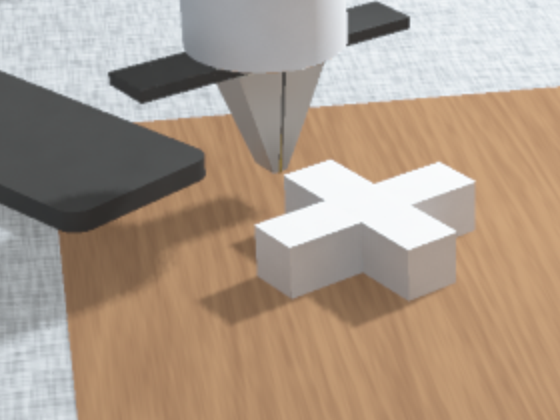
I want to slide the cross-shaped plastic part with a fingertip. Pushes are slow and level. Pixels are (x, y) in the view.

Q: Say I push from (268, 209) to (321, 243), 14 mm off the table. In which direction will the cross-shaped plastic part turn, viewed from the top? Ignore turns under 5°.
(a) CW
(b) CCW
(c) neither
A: b
